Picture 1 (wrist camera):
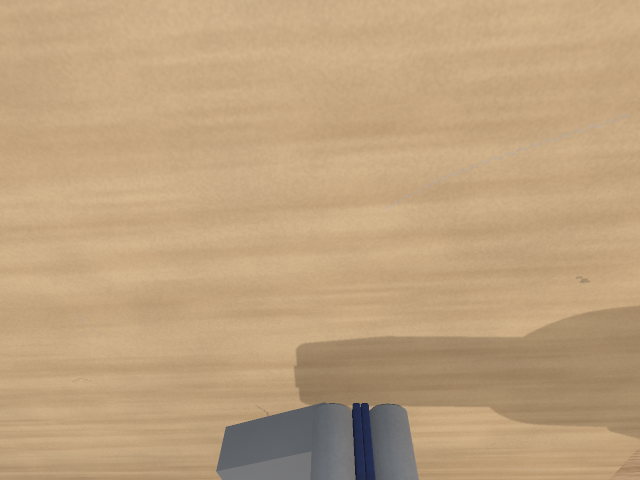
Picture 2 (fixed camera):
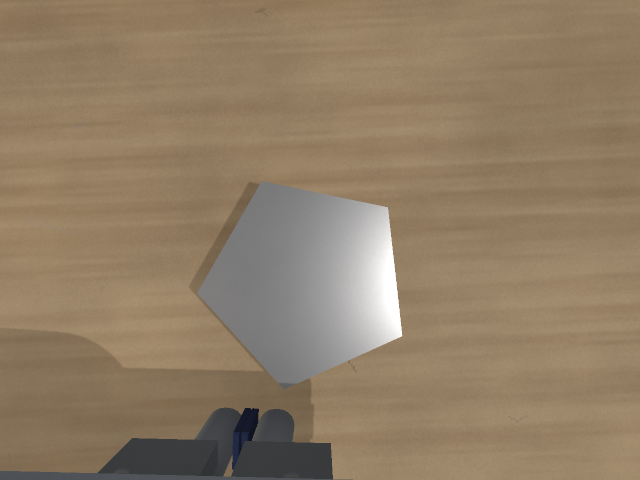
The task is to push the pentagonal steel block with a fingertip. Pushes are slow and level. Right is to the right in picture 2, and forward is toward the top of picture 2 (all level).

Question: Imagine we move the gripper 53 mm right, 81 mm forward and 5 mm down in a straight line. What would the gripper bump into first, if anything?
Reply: The pentagonal steel block
